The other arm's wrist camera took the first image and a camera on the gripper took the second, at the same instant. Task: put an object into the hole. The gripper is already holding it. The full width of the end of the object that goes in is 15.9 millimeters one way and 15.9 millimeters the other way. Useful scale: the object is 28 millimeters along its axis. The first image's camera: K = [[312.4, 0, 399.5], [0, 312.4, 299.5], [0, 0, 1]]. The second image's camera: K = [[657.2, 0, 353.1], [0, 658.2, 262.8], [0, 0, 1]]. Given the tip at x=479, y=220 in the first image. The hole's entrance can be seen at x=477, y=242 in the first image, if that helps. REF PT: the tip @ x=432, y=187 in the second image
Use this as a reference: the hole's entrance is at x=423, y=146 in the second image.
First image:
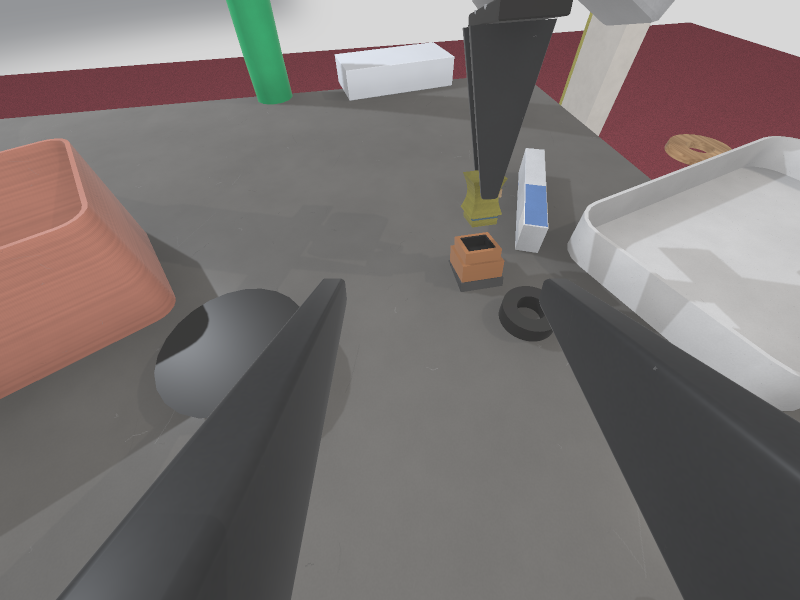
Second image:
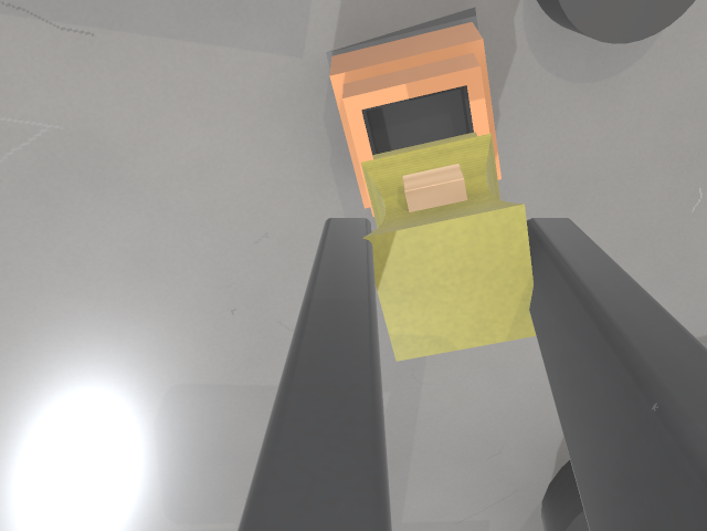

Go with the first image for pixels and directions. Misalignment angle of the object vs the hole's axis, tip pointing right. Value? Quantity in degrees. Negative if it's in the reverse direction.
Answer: 0
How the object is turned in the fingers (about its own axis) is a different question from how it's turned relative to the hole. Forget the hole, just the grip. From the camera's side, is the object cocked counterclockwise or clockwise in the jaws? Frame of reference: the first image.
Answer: counterclockwise
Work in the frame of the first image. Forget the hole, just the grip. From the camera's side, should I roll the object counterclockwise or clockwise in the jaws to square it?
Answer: clockwise
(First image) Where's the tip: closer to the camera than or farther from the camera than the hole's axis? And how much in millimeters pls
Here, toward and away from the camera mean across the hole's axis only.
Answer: 0 mm
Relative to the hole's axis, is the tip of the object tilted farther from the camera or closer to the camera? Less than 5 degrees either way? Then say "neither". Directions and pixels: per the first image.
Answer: neither
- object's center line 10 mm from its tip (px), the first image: x=481, y=205
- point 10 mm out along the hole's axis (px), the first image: x=479, y=228
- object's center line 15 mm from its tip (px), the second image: x=443, y=235
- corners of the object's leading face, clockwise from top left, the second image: x=375, y=154, x=472, y=132, x=485, y=217, x=395, y=236
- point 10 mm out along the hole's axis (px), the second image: x=428, y=170
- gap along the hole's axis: 16 mm
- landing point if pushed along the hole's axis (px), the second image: x=423, y=147
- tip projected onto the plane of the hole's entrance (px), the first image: x=477, y=242
